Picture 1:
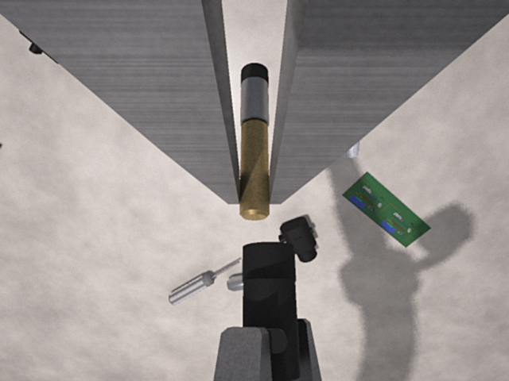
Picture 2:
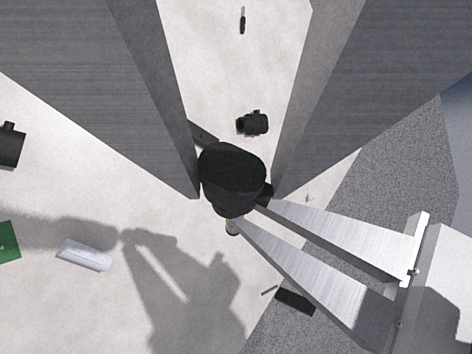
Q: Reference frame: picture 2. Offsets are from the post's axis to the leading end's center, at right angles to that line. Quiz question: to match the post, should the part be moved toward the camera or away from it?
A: Away from it

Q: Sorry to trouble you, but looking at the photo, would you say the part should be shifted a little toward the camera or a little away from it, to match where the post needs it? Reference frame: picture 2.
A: away

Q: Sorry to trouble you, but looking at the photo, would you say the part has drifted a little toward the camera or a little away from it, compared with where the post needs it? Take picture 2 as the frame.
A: toward

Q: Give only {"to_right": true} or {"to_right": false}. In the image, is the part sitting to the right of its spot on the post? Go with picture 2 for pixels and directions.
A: {"to_right": false}
